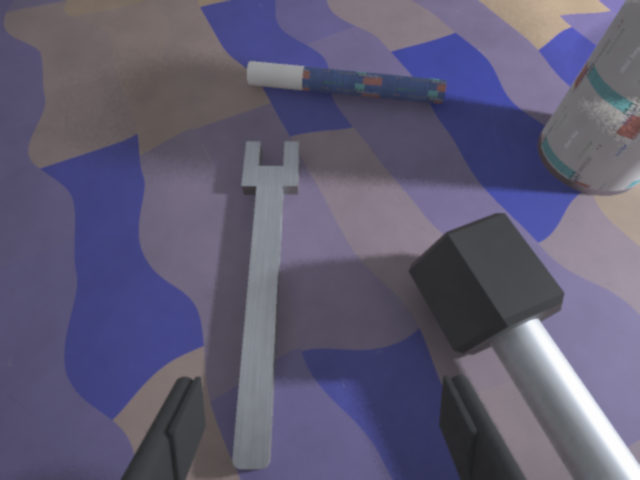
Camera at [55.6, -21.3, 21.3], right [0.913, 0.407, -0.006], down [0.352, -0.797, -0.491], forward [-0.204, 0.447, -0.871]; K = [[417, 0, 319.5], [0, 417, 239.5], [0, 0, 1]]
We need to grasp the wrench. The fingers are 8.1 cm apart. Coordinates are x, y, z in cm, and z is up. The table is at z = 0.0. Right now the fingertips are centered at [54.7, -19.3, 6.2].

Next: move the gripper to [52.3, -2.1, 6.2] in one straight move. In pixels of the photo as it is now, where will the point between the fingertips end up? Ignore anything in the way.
[411, 72]

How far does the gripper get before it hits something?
All the way

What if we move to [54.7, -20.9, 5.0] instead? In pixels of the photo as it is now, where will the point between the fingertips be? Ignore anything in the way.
[304, 449]

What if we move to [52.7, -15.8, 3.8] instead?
[313, 313]

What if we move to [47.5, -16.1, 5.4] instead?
[199, 259]

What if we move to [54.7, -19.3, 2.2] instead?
[322, 415]

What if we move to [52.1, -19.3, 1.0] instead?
[271, 394]

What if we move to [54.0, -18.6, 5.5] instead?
[312, 376]

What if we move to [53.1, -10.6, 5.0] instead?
[366, 209]

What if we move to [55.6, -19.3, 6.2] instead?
[347, 412]
